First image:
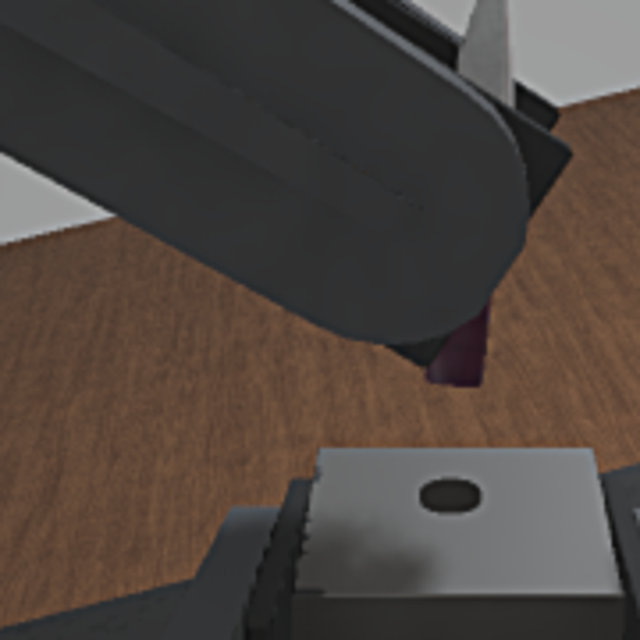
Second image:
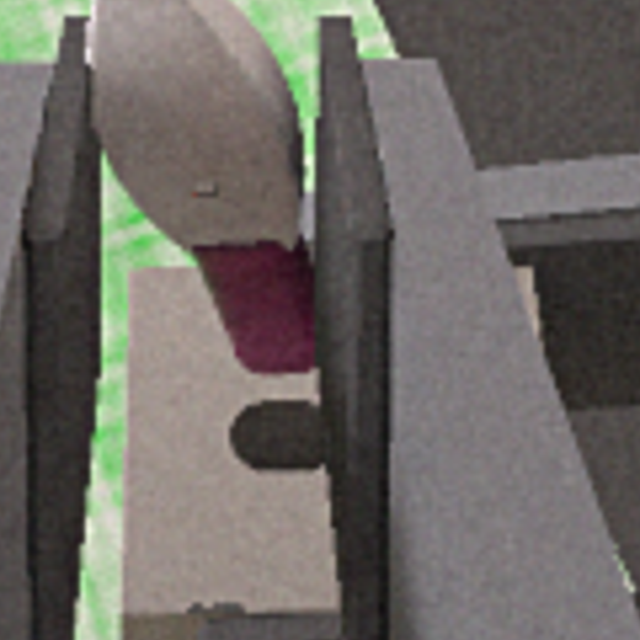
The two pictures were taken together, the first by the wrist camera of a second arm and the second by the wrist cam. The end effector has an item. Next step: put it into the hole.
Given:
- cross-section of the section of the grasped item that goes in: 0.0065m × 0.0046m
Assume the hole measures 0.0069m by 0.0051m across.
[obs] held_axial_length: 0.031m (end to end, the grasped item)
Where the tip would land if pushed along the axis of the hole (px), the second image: (284, 433)
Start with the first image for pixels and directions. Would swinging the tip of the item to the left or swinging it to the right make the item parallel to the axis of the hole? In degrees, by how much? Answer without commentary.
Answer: Right, 6 degrees
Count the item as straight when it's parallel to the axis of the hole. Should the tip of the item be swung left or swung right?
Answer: It should be swung right.
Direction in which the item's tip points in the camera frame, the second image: [0.26, 0.77, 0.59]
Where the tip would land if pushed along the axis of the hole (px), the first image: (453, 495)
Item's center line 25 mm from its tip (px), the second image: (170, 55)
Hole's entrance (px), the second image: (284, 436)
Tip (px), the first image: (453, 383)
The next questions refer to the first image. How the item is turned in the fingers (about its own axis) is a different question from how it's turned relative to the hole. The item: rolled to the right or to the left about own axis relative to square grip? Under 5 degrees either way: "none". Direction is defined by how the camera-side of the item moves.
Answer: Left
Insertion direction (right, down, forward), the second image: [-0.02, 0.73, 0.68]
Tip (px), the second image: (288, 344)
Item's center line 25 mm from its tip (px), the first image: (486, 71)
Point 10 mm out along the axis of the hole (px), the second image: (288, 346)
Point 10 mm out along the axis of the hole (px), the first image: (450, 382)
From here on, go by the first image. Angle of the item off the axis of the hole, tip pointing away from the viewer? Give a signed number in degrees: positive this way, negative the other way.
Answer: -16
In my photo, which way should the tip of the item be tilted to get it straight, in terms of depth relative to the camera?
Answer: Away from the camera
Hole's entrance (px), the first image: (450, 495)
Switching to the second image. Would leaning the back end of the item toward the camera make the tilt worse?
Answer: No
